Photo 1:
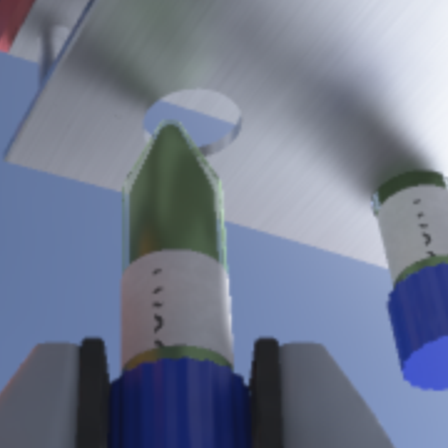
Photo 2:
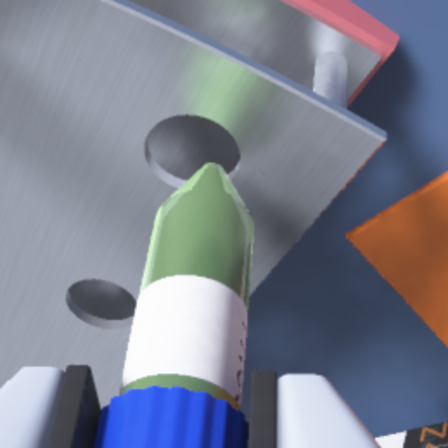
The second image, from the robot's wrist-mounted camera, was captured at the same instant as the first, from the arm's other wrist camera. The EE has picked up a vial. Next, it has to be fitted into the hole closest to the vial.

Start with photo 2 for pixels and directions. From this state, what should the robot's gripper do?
Swing the vial's back end 3.1 degrees left, pivoting on its tip. Move the vial 3.3 mm left and 0.7 mm closer to the camera. Then push it straight in.
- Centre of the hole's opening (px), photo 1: [192, 125]
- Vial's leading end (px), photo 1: [170, 127]
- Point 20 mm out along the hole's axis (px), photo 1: [207, 244]
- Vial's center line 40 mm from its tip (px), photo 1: [178, 398]
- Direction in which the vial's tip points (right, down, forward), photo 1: [-0.03, -0.87, 0.50]
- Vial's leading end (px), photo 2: [212, 171]
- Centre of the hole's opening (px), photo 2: [191, 154]
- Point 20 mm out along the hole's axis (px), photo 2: [162, 260]
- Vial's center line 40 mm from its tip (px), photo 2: [175, 433]
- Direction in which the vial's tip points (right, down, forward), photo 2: [0.07, -0.81, 0.59]
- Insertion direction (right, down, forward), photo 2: [0.12, -0.80, 0.58]
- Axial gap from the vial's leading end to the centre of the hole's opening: 1.6 mm
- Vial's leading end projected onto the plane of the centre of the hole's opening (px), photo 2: [214, 164]
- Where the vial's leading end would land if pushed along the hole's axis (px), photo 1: [169, 118]
